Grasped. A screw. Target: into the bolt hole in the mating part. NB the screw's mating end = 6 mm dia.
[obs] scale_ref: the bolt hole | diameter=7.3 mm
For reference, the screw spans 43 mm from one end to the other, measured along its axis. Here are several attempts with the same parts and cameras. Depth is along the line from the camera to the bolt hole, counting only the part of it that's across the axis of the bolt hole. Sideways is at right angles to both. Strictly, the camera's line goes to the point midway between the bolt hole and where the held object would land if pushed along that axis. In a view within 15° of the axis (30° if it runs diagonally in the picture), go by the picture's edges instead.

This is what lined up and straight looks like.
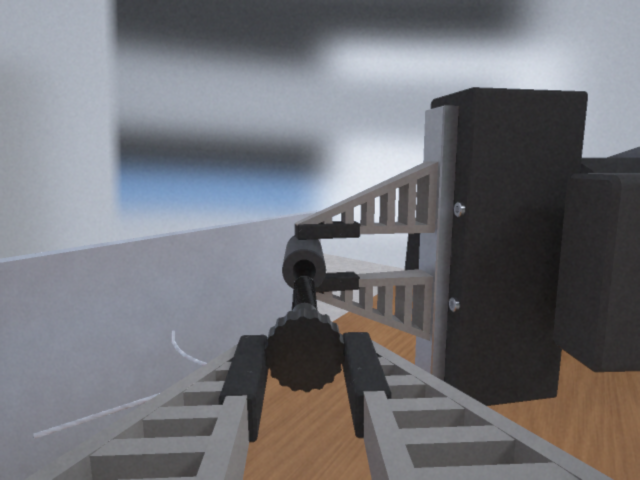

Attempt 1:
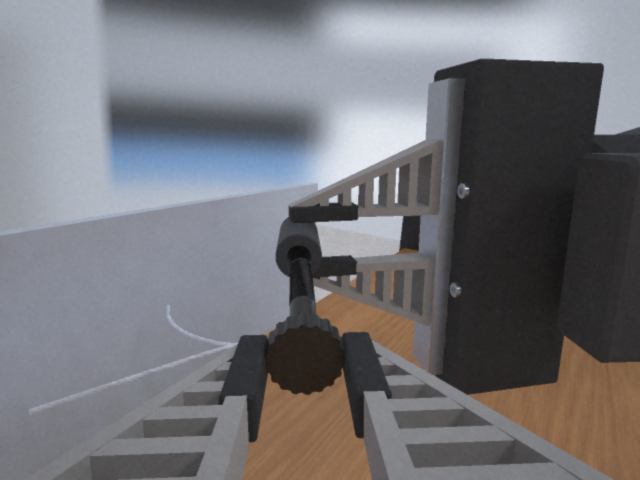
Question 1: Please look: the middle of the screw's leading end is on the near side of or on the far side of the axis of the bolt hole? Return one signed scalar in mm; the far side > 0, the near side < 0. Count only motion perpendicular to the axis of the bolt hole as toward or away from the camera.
0

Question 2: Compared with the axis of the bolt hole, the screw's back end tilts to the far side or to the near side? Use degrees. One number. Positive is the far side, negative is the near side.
5

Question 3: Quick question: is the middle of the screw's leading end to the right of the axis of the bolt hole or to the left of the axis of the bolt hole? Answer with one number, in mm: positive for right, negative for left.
0
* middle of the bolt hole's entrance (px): (298,257)
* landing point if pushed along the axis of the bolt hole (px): (300,257)
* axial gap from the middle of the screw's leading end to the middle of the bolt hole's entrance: 10 mm

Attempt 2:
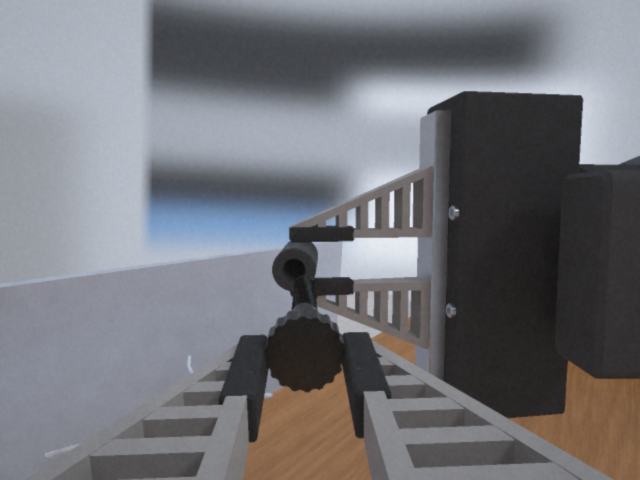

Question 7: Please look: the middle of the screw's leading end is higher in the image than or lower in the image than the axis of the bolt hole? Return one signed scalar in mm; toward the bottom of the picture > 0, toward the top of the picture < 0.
1

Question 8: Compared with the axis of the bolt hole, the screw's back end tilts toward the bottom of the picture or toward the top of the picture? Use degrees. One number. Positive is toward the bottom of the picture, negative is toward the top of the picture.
4

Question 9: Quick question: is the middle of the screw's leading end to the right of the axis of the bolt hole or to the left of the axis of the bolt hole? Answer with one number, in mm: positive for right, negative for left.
4
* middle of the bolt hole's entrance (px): (293,270)
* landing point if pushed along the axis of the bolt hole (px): (307,274)

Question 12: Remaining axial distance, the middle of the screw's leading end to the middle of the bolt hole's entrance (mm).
Unclear when looking along the axis: probably 14 to 28 mm. A side view would settle it.

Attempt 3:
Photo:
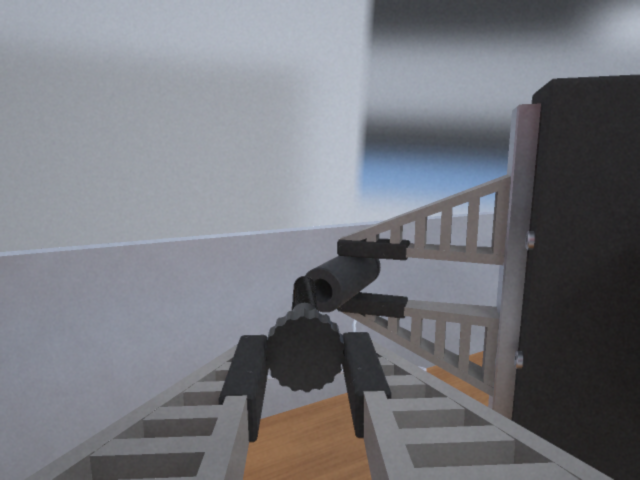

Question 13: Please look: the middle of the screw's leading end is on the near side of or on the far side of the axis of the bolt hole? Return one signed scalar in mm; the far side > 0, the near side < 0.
-2

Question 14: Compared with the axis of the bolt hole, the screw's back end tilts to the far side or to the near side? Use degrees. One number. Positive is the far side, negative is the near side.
-26

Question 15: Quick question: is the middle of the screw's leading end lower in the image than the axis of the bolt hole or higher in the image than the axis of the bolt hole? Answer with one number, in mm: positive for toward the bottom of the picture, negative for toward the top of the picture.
-4
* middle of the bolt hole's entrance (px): (321,290)
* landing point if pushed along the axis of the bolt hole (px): (320,276)
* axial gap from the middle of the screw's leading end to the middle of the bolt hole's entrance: 10 mm

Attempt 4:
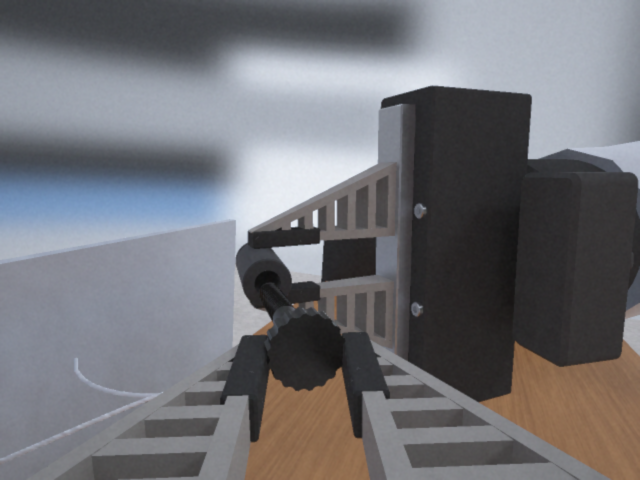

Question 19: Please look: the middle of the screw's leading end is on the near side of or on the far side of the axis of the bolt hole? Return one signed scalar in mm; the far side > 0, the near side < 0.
2

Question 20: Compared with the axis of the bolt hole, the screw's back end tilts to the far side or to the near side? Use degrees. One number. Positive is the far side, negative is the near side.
-1
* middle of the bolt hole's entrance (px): (267,283)
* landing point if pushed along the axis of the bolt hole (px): (268,290)
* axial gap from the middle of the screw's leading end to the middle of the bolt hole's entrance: 2 mm

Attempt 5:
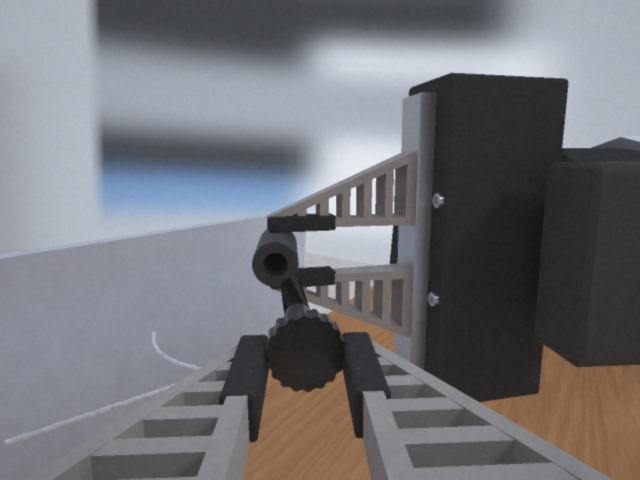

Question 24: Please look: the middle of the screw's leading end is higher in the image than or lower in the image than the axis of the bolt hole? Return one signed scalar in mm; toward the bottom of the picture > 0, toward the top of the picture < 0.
4

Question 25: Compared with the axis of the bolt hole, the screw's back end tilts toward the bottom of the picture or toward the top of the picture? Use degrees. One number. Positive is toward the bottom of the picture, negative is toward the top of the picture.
0

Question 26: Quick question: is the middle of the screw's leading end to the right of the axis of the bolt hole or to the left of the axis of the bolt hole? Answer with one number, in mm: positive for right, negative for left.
5
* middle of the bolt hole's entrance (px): (275,264)
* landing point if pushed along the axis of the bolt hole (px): (291,277)

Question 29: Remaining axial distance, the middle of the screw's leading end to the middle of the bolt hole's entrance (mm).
Unclear when looking along the axis: probably 8 to 22 mm. A side view would settle it.

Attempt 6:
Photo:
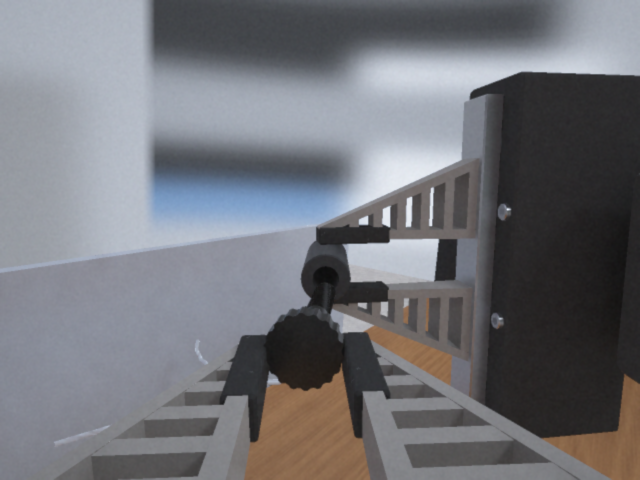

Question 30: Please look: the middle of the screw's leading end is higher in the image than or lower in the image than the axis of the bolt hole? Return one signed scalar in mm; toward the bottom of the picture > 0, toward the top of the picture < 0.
4

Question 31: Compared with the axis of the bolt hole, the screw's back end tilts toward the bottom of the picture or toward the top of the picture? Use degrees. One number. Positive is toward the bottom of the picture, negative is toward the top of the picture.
-2

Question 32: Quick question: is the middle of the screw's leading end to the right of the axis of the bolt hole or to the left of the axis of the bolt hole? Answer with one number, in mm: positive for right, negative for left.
0
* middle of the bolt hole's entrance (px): (325,279)
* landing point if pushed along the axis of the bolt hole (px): (325,292)

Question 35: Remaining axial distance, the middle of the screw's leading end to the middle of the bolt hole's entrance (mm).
Unclear when looking along the axis: probably 0 to 11 mm. A side view would settle it.

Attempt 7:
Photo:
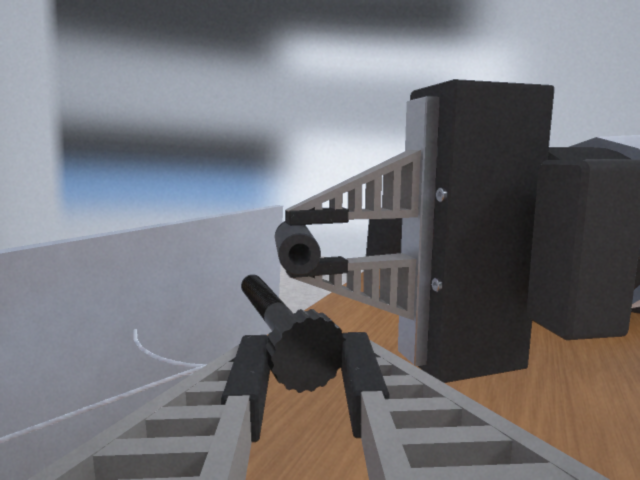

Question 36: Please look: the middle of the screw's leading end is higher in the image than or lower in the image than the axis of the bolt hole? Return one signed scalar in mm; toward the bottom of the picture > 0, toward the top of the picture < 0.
3

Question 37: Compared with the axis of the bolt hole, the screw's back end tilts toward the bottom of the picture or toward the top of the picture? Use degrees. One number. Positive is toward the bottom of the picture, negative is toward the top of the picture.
1

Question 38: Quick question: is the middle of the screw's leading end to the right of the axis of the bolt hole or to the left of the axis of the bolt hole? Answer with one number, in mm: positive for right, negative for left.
-15
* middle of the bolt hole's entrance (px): (299,254)
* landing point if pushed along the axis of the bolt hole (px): (252,264)

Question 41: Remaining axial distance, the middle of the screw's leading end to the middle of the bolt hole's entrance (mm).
Unclear when looking along the axis: probably 20 to 35 mm. A side view would settle it.
